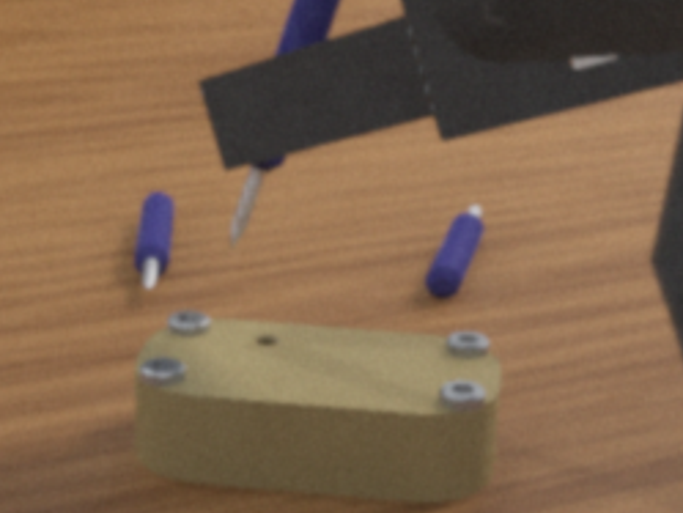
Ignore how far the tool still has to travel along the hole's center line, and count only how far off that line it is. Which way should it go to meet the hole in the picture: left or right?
Right
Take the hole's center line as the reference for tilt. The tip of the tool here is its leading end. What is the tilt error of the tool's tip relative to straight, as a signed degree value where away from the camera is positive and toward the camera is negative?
-8°
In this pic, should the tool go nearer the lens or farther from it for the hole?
Nearer
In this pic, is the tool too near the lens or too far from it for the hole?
Too far
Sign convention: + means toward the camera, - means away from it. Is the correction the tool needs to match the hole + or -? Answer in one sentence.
The correction is +.
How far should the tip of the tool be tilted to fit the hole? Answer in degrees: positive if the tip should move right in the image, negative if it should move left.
+18°
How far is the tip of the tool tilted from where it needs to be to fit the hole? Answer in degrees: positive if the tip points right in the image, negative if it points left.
-18°
